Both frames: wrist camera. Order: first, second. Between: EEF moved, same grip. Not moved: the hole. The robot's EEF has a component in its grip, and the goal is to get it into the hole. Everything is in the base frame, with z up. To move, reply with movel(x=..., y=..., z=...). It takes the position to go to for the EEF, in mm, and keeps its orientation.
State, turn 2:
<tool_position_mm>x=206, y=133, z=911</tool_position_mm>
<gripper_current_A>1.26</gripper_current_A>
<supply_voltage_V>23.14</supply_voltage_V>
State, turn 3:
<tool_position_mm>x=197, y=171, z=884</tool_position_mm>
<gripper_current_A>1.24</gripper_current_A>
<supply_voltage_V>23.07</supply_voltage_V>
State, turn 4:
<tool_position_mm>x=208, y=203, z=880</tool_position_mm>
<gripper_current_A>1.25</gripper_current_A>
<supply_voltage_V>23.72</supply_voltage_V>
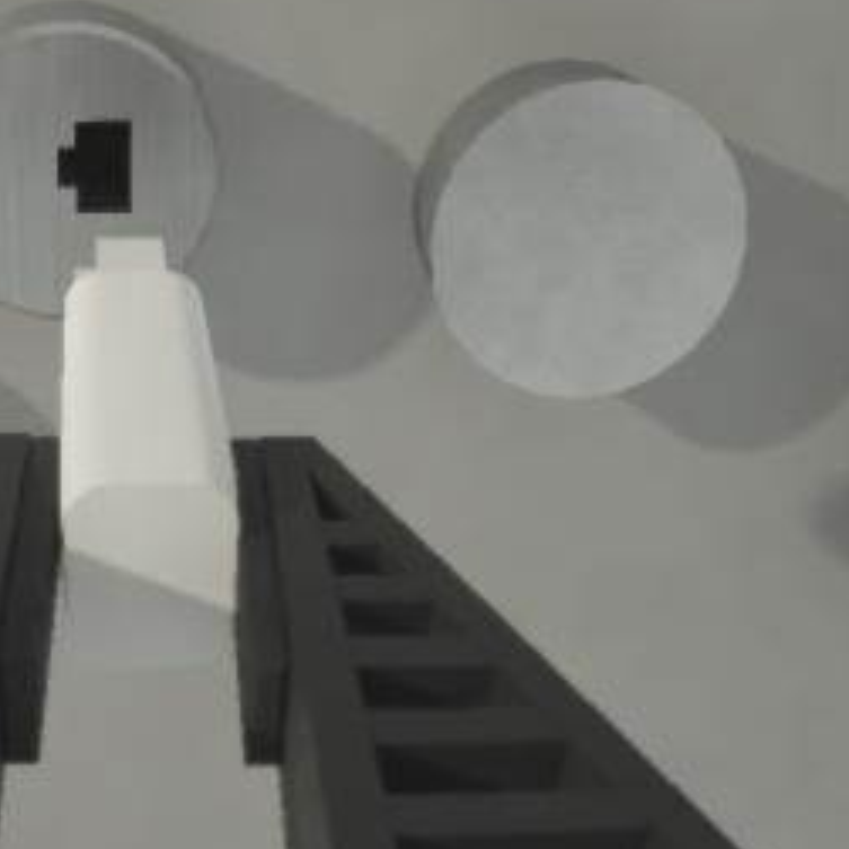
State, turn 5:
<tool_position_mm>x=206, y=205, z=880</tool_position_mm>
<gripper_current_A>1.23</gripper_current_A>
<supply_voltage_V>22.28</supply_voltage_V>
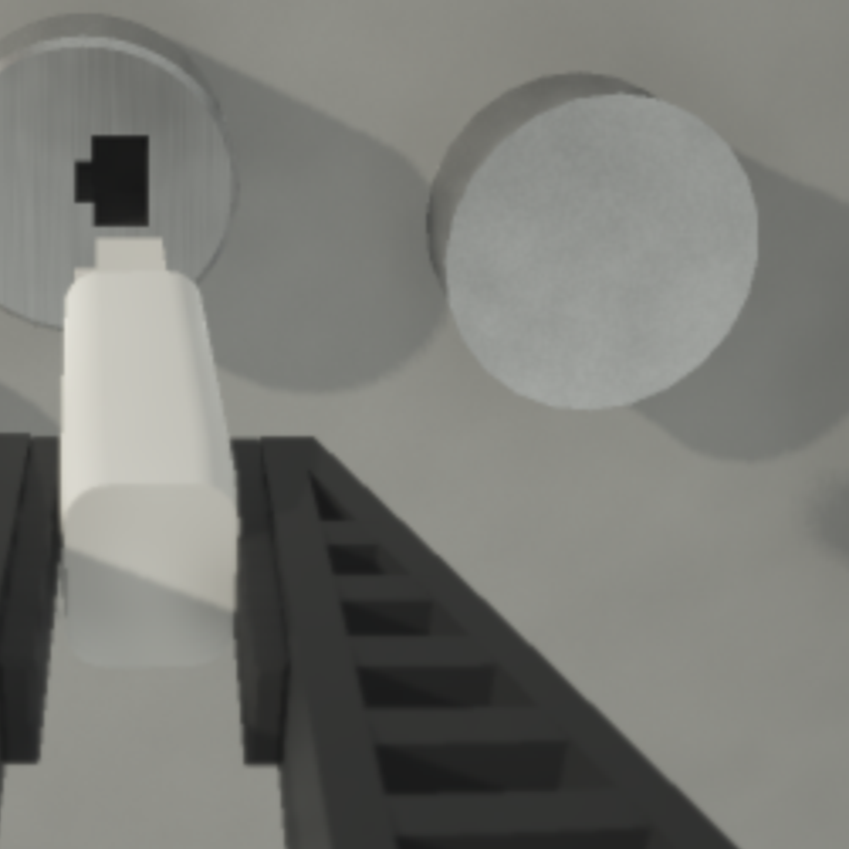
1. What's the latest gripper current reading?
1.23 A
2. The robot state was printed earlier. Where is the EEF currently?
x=206, y=205, z=880
